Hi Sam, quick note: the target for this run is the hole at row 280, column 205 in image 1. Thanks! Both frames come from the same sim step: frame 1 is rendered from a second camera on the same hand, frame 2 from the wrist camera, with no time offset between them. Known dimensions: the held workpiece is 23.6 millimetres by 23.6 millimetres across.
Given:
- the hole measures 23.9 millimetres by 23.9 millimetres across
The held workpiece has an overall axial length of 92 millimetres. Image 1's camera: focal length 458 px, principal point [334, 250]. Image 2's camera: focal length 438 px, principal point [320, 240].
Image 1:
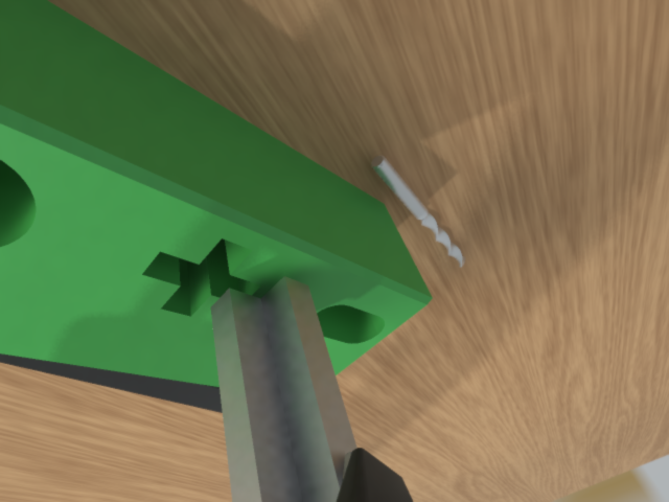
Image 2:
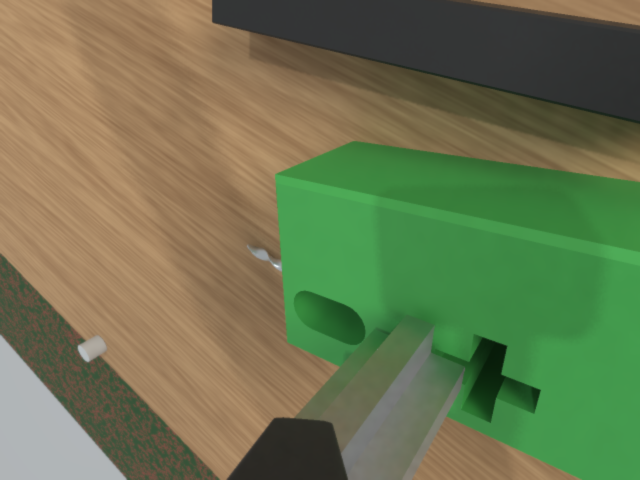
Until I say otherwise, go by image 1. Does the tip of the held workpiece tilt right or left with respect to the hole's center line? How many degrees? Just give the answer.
0°

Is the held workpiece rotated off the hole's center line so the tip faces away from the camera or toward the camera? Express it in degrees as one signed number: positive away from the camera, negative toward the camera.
0

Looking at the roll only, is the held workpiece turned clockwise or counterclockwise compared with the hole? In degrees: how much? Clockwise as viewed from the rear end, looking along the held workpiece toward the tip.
Clockwise, 1°

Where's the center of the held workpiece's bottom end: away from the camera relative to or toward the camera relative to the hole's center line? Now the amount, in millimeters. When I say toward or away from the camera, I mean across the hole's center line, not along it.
Away, 10.8 mm

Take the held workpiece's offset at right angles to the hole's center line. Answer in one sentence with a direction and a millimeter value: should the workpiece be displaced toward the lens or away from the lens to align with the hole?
It should be displaced 10.8 mm toward the lens.

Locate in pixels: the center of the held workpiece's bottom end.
[262, 307]

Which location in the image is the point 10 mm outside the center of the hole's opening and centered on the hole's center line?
[209, 318]

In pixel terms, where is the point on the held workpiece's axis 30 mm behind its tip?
[288, 433]

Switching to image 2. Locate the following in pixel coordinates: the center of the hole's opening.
[482, 379]

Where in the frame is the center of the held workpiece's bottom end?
[417, 355]

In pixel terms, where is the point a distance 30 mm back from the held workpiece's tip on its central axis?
[355, 441]

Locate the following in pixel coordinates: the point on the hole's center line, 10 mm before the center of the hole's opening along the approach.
[468, 408]

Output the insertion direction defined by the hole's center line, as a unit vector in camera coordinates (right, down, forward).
[0.57, -0.38, 0.72]

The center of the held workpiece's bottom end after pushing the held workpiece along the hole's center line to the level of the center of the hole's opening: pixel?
[420, 351]

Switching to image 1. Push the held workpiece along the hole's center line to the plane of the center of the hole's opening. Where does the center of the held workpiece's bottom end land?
[261, 302]
